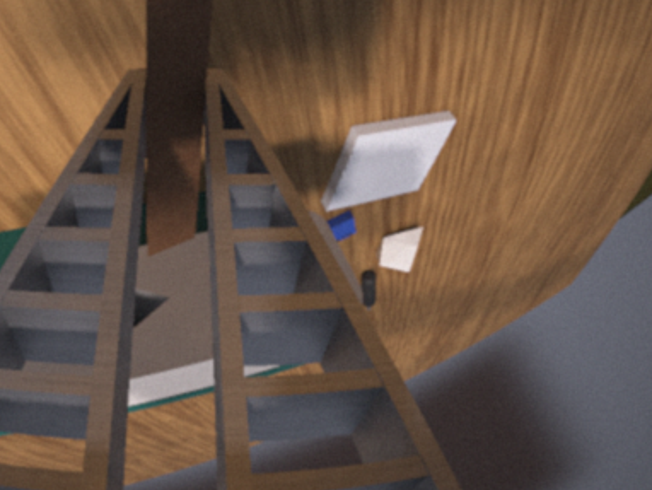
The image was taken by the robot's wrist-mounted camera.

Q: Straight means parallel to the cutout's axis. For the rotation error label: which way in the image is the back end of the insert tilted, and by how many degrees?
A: Right, 2°

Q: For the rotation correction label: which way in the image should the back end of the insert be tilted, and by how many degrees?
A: Left, 2°

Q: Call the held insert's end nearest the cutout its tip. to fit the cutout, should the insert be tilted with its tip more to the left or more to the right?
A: right

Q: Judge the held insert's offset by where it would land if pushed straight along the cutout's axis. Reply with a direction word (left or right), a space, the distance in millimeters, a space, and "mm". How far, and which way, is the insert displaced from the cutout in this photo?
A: right 6.3 mm

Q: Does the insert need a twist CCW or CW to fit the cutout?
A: It needs a 16° twist CCW.

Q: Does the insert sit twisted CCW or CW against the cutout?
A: It sits twisted 16° CW.

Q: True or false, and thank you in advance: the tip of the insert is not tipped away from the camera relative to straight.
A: True

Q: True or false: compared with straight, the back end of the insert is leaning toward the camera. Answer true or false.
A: false
